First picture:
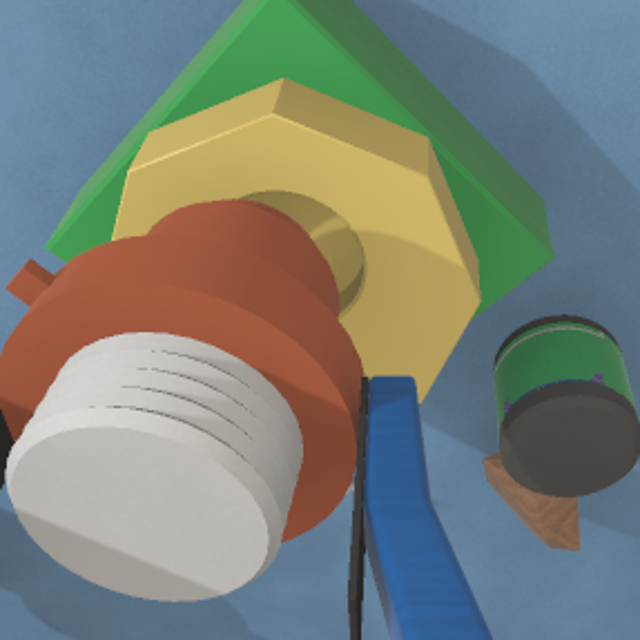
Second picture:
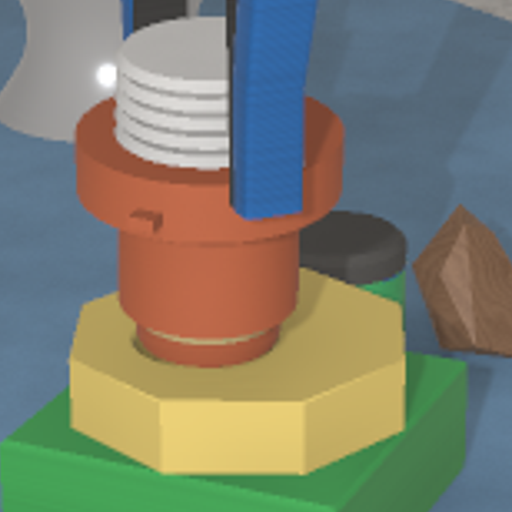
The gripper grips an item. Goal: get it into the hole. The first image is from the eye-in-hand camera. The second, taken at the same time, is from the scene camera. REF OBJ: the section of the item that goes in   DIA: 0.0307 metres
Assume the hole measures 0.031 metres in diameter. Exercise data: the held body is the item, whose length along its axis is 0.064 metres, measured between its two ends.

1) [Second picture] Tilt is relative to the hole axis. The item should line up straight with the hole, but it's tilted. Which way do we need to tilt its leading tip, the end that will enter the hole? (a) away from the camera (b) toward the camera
b
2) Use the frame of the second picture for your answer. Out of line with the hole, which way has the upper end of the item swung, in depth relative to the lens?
Toward the lens
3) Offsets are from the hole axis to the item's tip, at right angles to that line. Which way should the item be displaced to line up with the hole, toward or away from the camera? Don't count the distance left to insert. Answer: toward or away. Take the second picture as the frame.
away
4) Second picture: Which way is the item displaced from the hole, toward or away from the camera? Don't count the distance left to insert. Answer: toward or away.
toward
